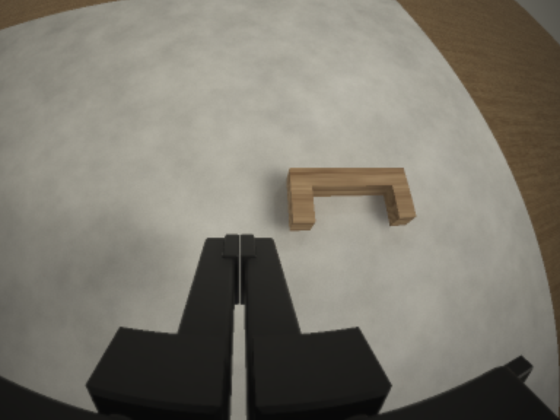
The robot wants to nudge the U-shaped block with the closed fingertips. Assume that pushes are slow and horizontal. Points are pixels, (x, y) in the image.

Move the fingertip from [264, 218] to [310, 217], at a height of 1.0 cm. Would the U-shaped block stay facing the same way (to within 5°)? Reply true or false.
false
